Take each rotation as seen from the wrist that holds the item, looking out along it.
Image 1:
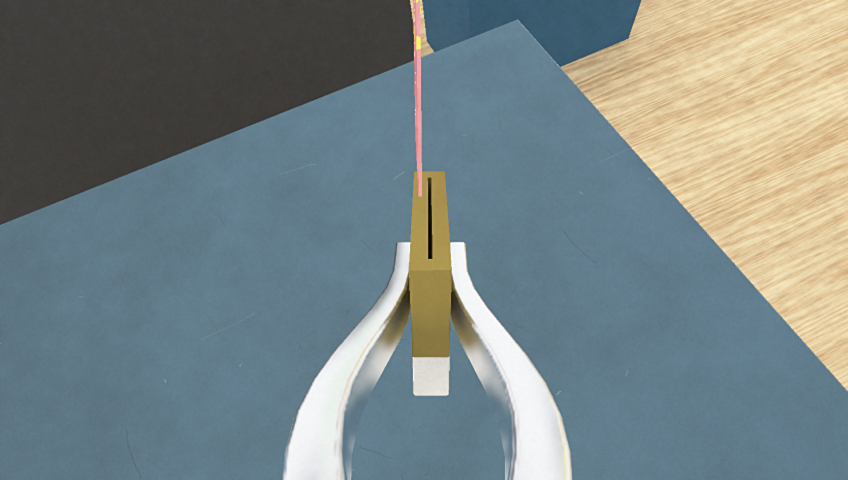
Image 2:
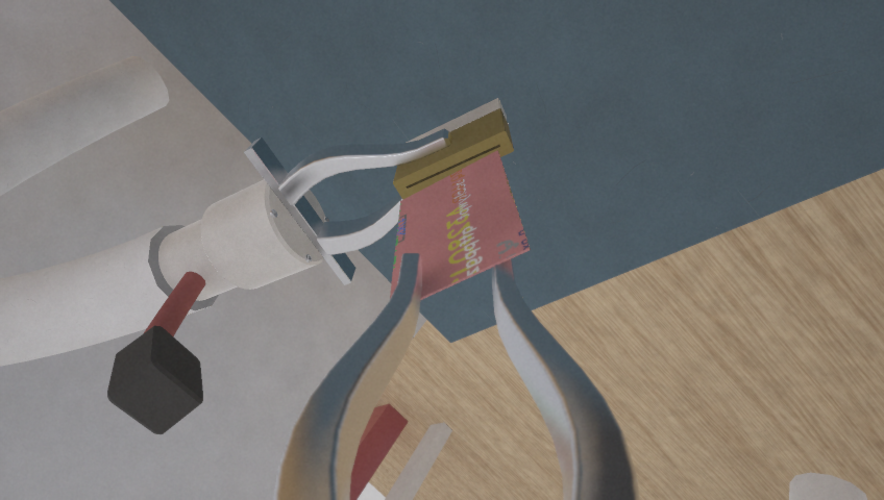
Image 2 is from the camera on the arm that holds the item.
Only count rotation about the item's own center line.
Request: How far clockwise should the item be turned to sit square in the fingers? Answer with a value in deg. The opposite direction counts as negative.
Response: +28
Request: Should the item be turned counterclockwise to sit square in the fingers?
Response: no
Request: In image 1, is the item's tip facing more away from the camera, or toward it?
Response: away
